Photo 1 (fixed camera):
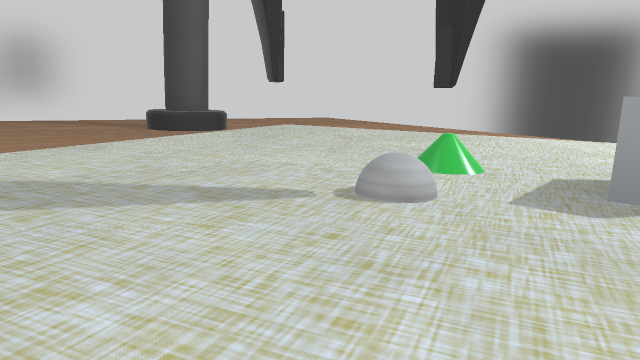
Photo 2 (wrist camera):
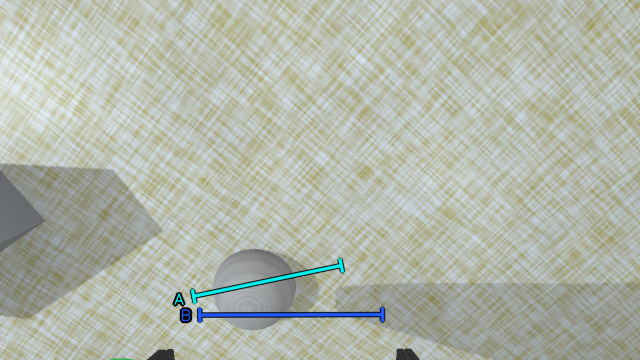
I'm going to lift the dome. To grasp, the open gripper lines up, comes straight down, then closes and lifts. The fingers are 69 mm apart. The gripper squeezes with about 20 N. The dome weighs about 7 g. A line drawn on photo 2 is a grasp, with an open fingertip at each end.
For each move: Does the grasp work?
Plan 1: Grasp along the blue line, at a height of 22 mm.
No.
